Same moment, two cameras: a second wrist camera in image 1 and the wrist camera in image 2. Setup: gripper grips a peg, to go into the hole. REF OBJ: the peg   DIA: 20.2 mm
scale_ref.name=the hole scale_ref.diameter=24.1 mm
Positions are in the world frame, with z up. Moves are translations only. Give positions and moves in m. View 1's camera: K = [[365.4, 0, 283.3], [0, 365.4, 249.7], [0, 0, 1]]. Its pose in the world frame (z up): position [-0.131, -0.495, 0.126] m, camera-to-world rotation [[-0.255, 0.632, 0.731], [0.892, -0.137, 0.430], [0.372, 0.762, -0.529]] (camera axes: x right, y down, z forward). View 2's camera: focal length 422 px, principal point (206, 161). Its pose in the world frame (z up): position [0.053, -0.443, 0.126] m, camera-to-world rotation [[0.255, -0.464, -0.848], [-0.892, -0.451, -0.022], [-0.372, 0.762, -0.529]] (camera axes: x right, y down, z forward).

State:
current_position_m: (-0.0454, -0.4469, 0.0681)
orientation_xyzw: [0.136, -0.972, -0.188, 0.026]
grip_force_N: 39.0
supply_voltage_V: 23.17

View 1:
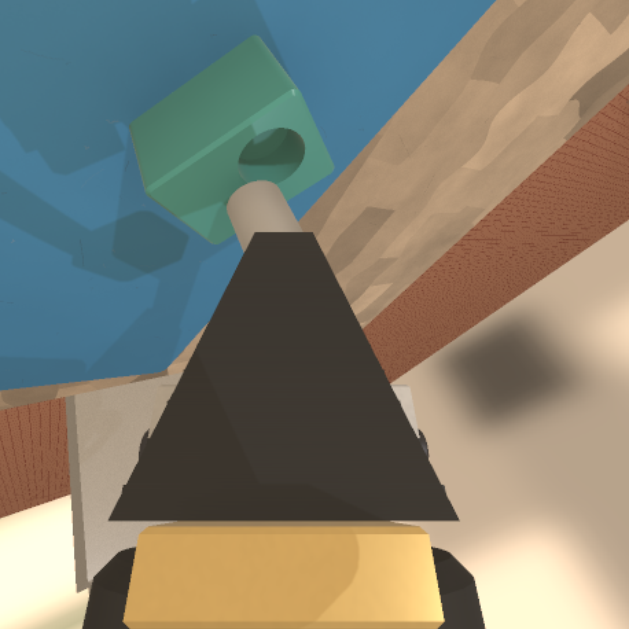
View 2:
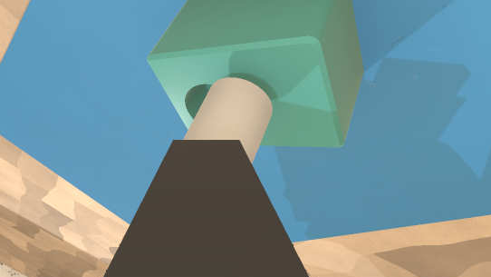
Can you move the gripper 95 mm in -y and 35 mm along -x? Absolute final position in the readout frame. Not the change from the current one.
(-0.0804, -0.5419, 0.0681)
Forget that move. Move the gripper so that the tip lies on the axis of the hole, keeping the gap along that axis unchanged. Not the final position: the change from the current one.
(-0.0149, 0.0051, 0.0000)
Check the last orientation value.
[0.136, -0.972, -0.188, 0.026]
